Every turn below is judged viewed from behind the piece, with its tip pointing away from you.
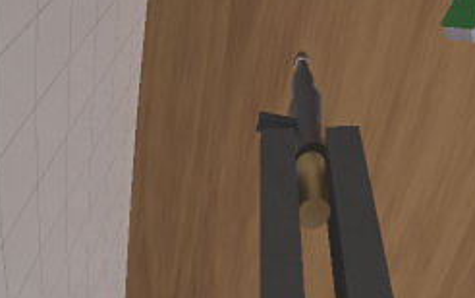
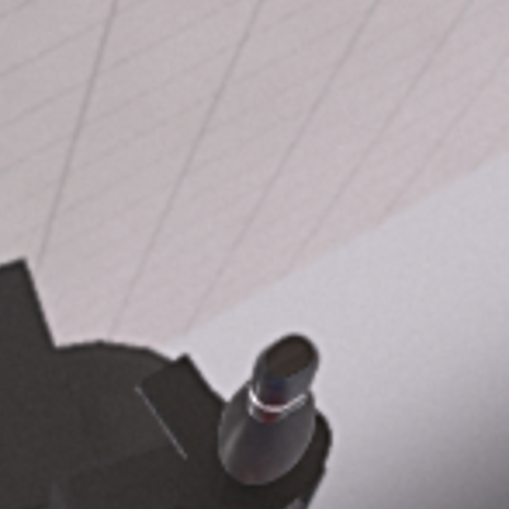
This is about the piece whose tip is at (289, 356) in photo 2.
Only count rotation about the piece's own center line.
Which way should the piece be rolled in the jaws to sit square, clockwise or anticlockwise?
Anticlockwise
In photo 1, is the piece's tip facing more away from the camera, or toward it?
Away
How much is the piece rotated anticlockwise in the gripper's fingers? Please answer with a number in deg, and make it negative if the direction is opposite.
-15
